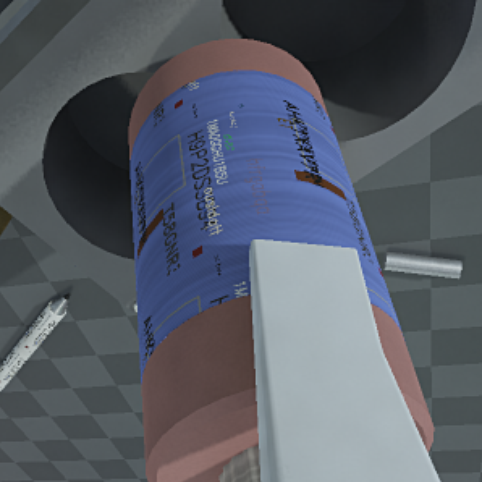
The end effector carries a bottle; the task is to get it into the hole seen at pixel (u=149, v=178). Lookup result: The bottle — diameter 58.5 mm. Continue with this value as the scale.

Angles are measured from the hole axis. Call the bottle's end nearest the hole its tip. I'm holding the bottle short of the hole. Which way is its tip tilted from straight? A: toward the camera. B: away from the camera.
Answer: A
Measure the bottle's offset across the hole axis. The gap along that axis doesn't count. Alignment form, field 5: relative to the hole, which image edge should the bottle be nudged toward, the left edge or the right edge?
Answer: Left edge
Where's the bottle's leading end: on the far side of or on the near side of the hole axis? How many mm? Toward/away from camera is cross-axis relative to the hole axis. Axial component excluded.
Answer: 18.6 mm to the near side
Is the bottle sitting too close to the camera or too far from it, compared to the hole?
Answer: Too close
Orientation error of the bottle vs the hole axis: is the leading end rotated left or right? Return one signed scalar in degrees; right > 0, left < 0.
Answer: -5
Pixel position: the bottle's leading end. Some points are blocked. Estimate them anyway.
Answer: [226, 133]
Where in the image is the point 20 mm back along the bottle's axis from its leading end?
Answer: [234, 175]
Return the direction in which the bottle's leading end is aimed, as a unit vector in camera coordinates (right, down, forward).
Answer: [-0.10, -0.82, 0.57]
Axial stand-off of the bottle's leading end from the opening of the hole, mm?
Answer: 4.3 mm
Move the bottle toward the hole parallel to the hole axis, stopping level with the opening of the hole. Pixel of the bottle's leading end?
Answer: [226, 125]
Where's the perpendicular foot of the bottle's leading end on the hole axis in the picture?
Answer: [149, 185]
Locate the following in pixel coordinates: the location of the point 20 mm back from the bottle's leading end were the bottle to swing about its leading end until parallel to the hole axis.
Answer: [228, 170]
